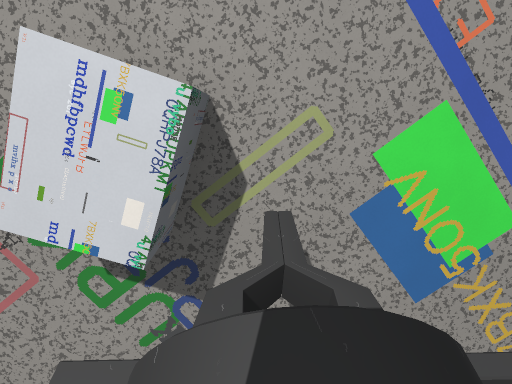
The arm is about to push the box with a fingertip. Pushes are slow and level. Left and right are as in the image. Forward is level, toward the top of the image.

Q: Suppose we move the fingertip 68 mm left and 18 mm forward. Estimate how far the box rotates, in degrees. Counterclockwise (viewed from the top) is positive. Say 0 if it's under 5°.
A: -24

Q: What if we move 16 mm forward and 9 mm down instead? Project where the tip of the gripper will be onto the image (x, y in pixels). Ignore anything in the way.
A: (275, 181)

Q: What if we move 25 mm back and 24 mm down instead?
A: (271, 257)

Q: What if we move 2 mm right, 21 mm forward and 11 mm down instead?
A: (280, 168)
